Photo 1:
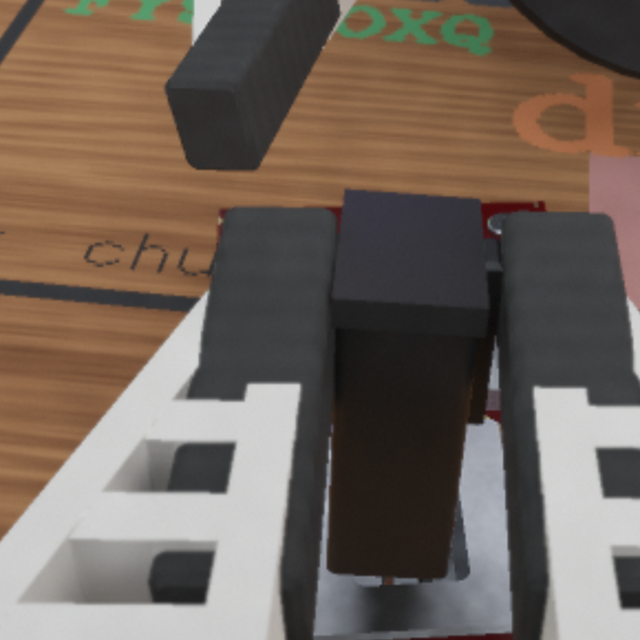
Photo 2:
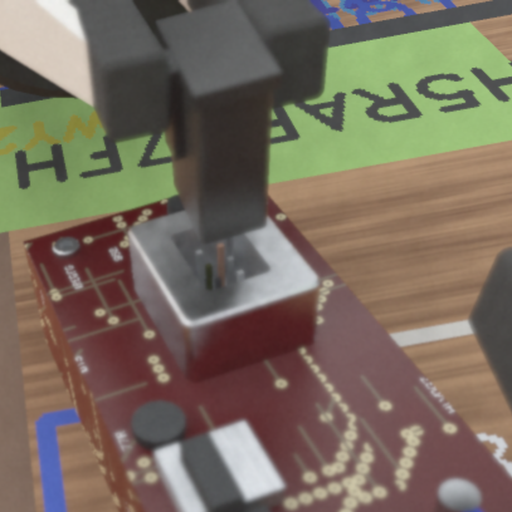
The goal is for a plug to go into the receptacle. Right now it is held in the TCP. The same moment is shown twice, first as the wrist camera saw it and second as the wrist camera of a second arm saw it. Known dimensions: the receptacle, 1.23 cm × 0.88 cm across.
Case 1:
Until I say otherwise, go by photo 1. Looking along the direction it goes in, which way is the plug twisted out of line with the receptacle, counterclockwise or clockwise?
It's twisted 5° clockwise out of line.
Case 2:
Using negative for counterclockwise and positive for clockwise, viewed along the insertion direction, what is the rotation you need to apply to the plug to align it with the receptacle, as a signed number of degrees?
-5°
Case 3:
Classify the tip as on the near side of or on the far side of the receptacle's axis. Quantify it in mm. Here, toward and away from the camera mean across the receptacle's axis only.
near side, 3.8 mm
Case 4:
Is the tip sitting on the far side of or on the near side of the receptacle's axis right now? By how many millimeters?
near side, 3.8 mm
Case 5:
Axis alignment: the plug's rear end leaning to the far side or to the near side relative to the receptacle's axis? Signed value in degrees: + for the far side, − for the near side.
9
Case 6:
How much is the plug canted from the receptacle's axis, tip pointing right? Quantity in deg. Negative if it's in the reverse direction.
-3
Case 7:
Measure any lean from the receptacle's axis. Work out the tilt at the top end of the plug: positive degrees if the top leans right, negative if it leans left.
+3°
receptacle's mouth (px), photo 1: [406, 518]
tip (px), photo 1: [389, 520]
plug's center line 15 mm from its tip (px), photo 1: [402, 351]
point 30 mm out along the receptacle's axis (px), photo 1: [417, 206]
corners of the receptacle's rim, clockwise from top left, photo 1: [347, 461], [454, 456], [471, 580], [353, 586]
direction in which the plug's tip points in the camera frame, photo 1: [-0.09, 0.81, 0.58]
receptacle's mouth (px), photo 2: [219, 252]
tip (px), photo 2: [219, 204]
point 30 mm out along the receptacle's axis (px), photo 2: [213, 21]
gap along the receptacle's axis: 4.5 mm
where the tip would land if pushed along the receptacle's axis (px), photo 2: [219, 233]
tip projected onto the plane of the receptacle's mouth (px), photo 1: [388, 557]
